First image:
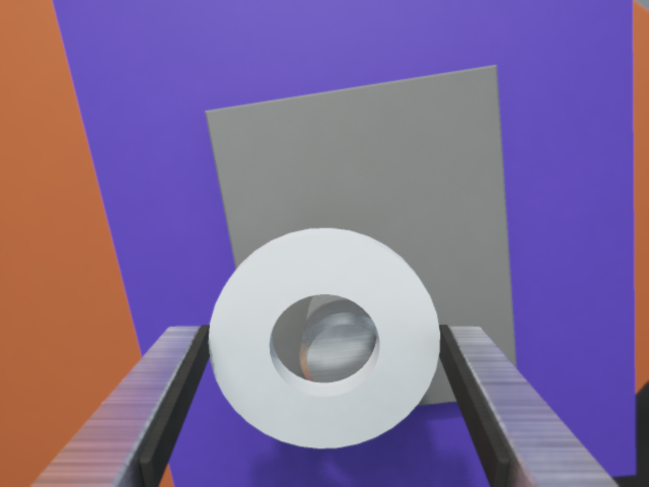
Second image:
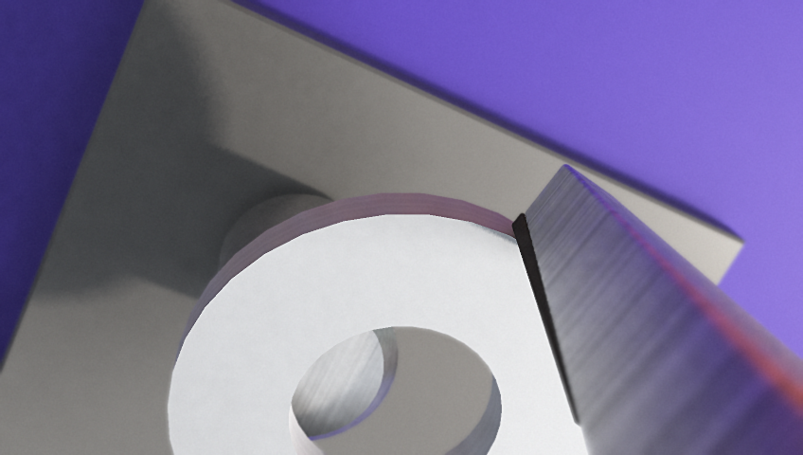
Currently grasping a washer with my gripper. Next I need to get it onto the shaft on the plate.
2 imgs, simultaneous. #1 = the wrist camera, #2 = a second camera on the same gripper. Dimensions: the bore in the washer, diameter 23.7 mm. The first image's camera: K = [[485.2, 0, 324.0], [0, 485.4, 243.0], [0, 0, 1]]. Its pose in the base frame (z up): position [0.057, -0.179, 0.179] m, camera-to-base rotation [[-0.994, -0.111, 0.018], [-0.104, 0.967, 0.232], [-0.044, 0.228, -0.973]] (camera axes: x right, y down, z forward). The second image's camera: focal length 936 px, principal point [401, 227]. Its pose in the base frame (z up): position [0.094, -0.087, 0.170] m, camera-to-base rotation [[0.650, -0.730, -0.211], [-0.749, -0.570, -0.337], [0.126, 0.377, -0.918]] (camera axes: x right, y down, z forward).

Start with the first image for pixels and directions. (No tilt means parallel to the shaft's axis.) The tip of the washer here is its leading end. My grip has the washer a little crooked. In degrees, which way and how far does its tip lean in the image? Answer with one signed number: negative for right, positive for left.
3°
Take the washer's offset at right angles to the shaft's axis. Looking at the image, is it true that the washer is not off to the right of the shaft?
Yes
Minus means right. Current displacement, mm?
5.6 mm
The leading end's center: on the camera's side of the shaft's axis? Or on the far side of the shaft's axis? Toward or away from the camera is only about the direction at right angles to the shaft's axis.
Camera's side
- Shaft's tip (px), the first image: [347, 361]
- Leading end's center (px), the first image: [324, 335]
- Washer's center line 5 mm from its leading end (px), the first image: [324, 344]
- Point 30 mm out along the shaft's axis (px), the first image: [347, 439]
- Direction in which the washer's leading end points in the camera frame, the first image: [-0.01, -0.23, 0.97]
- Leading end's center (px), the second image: [391, 388]
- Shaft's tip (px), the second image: [304, 369]
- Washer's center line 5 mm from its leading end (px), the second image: [395, 413]
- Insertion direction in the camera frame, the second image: [-0.13, -0.38, 0.92]
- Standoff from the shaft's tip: 4.4 mm
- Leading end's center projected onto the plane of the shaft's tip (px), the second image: [387, 368]
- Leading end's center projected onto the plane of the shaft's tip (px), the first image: [325, 327]
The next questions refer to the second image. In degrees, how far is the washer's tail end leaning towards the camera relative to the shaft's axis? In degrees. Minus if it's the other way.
-2
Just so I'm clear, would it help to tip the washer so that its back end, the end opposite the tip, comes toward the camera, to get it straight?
Yes
